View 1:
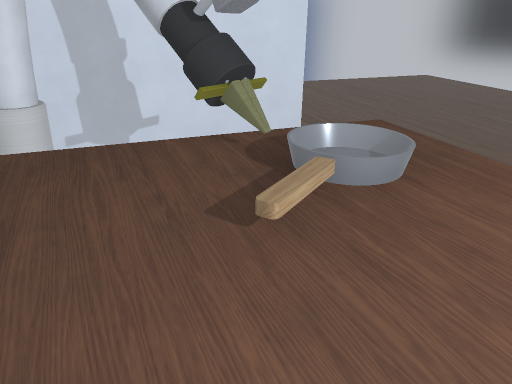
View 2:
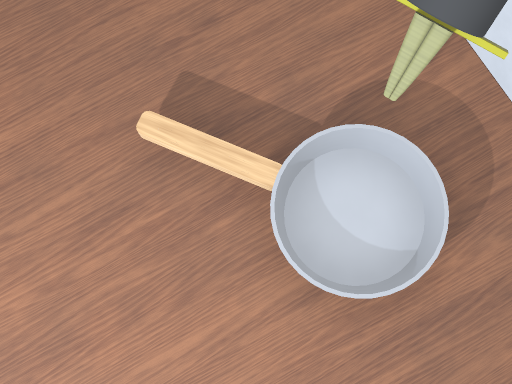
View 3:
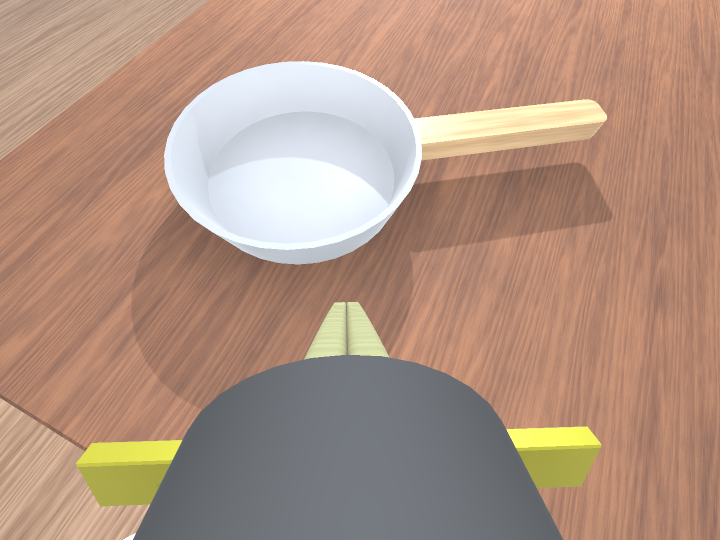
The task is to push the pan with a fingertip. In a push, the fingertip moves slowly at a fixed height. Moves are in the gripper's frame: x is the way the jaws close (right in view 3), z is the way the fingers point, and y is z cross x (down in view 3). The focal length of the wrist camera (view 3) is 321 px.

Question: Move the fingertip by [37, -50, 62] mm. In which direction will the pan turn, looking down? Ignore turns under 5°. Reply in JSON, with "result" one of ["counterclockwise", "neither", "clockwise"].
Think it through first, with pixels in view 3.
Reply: The push goes from [346, 305] to [408, 173].
In view 3, it goes mostly up.
The center of mass is at [318, 165]. Projected to the push's height, it's at [316, 145].
The push's line passes right of the center of mass.
Pushing up, right of the center of mass, turns it counterclockwise.
Answer: {"result": "counterclockwise"}

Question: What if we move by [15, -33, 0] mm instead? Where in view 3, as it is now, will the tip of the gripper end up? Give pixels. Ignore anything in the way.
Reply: [380, 237]

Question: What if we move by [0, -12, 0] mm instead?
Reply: [346, 281]

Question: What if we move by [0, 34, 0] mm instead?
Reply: [347, 362]

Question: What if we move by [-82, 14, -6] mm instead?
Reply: [167, 341]

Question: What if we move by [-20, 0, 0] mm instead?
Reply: [302, 305]

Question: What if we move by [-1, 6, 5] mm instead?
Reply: [345, 310]
